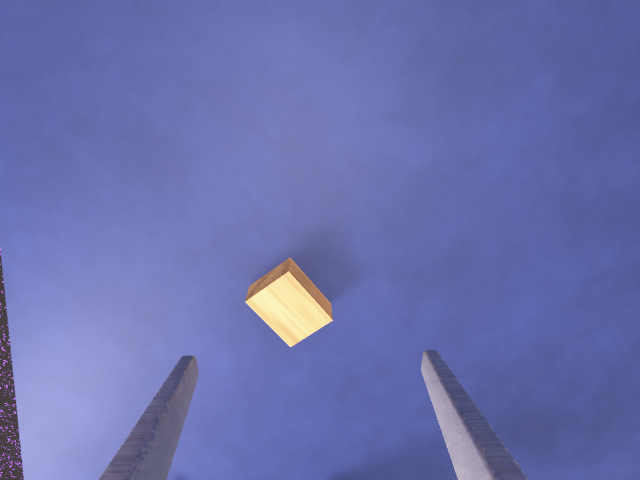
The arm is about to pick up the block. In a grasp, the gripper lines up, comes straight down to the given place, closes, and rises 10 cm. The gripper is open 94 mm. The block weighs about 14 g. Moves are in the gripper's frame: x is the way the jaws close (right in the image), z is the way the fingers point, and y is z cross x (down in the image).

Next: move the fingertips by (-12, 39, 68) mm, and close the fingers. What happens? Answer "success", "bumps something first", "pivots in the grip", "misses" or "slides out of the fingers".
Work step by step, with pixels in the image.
Open fingertips: (217, 337) and (365, 334)
Their height above the table: 6 mm
Way in: clear.
The fingers overlap it by 11 mm from their tips.
They meet a corner or a slope.
That's too steep for friction to hold.
Answer: slides out of the fingers

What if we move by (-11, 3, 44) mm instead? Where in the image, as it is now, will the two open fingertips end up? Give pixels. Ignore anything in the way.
(201, 310) and (377, 307)

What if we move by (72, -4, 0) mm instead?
(371, 353) and (592, 348)

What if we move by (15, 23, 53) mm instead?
(254, 329) and (416, 326)

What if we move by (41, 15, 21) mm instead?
(297, 356) and (486, 351)

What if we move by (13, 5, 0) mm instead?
(230, 374) and (450, 369)

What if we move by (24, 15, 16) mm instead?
(262, 364) and (458, 360)

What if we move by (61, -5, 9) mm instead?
(342, 339) and (553, 335)
